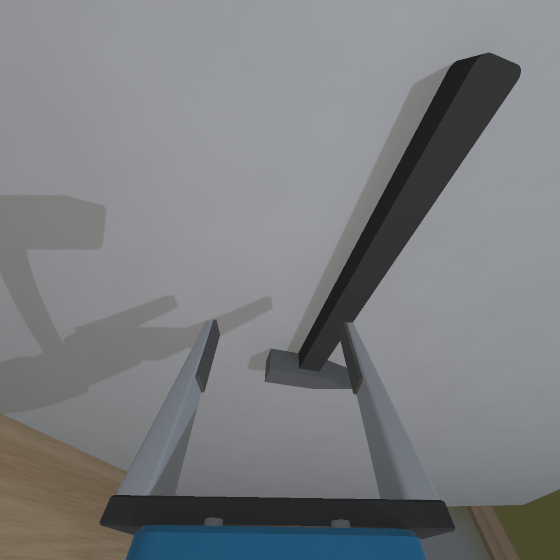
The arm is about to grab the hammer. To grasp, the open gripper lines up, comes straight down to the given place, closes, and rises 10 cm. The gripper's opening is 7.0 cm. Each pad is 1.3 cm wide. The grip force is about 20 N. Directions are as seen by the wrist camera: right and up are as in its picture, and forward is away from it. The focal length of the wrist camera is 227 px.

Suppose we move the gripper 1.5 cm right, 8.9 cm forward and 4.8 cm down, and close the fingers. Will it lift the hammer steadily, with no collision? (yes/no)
yes

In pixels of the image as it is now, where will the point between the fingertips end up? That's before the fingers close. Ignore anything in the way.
[295, 358]

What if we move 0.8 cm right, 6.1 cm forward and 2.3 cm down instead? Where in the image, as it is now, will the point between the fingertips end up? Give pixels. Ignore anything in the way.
[289, 340]

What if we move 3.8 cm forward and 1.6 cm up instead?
[279, 295]

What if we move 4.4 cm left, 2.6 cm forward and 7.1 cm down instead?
[215, 423]
